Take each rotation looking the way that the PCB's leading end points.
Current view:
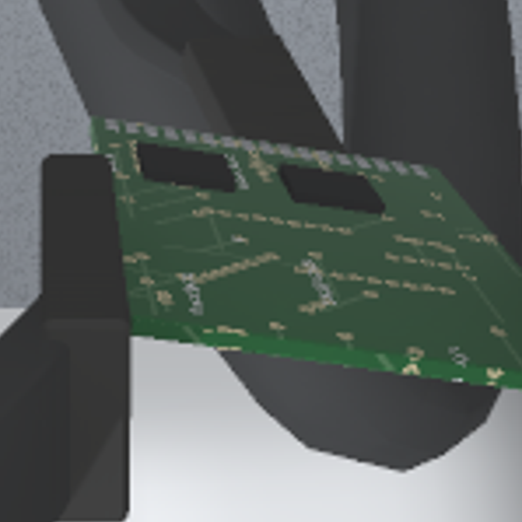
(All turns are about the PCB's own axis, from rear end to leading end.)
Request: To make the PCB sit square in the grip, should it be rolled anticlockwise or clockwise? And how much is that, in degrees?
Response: 9° anticlockwise
